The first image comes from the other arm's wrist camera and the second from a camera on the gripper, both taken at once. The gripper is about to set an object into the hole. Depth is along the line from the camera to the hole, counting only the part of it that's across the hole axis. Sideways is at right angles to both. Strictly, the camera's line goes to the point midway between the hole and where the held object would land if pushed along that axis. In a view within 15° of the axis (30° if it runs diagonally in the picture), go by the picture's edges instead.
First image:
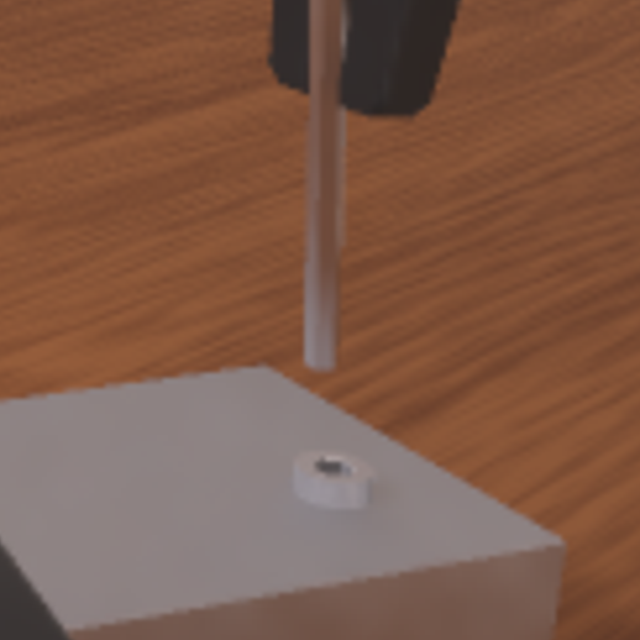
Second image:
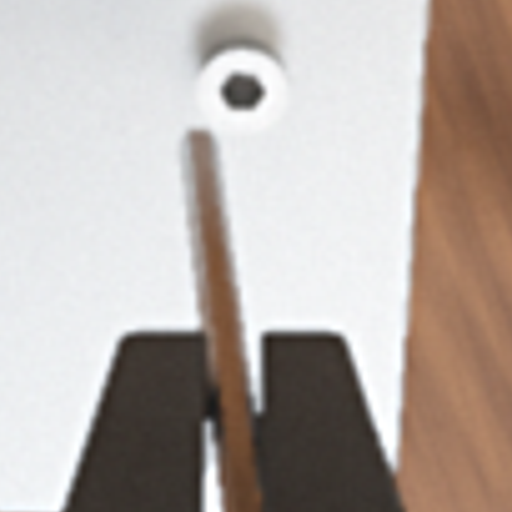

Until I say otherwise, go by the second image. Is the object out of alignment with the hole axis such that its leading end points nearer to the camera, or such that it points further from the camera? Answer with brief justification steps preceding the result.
Leading end at (198, 140)
30 mm back along its center line: (231, 401)
If it were straight, that would be at (190, 336)
The difference has a component of 69.4 px further from the camera
At about 12.98 px/mm, that's 69.4 / 12.98 = 5.3 mm
Its back end leans asin(5.3 / 30) = 10° that way, so its leading end points nearer to the camera
Answer: nearer
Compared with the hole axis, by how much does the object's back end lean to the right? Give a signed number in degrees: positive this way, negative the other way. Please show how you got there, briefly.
Leading end at (198, 140)
30 mm back along its center line: (231, 401)
If it were straight, that would be at (190, 336)
The difference has a component of 41.9 px to the right
At about 14.79 px/mm, that's 41.9 / 14.79 = 2.8 mm
Its back end leans asin(2.8 / 30) = 5° that way, so its leading end points to the left
Answer: 5
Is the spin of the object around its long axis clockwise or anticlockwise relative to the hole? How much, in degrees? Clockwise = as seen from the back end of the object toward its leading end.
Unclear from this view: probably between 10° clockwise and 22° anticlockwise. A closer look or another angle would help.
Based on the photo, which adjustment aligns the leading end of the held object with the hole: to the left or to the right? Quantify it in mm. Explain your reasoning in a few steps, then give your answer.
Leading end at (198, 140), hole at (242, 92)
Gap along the axis ≈ 9.4 mm
Pushed straight in, it lands at (199, 90)
Its miss has a component of 42.5 px to the left
Scale that way ≈ 12.22 px/mm
Offset = 42.5 / 12.22 = 3.5 mm
Answer: right, 3.5 mm
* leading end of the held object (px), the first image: (321, 363)
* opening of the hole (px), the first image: (334, 466)
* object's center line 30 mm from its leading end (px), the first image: (327, 83)
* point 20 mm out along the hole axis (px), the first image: (356, 272)
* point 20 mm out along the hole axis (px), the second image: (242, 205)
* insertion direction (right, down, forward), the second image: [0.00, -0.32, 0.95]
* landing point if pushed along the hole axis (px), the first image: (311, 452)
